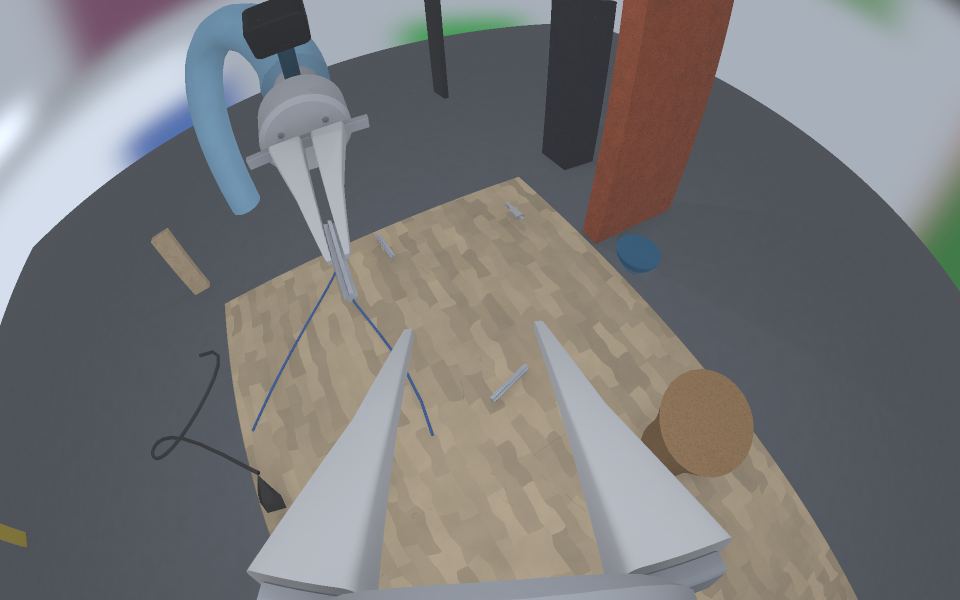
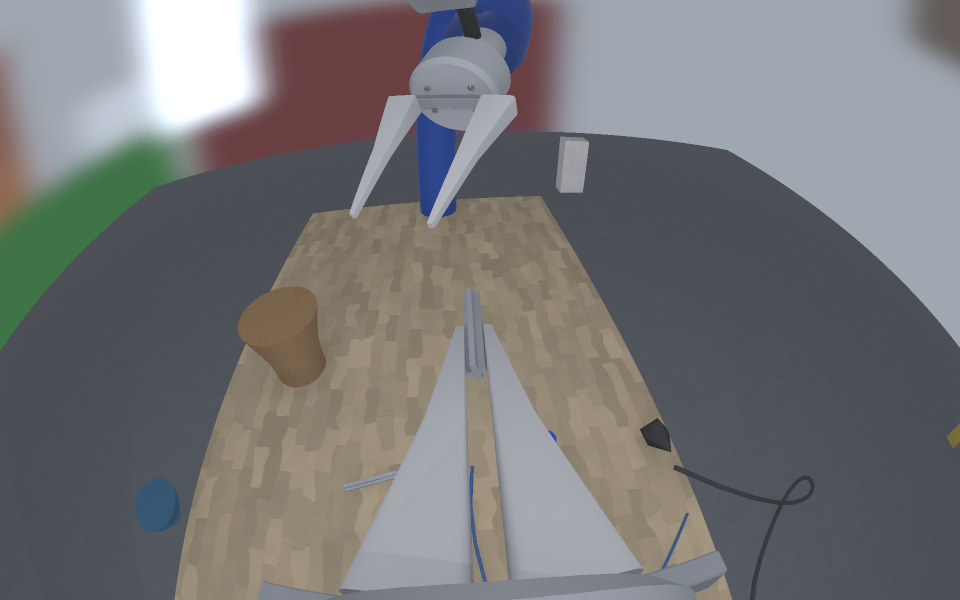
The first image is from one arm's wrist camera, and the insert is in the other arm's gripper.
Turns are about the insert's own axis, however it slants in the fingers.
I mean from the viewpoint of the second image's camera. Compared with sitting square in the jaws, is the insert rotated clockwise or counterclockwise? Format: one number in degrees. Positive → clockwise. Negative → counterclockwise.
-19
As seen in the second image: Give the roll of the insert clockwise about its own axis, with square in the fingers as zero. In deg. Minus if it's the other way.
-19
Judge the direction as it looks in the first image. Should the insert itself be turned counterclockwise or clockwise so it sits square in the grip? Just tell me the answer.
Counterclockwise
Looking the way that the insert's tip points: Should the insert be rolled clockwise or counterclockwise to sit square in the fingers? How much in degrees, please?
19 deg clockwise
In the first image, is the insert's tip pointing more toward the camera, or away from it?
Toward
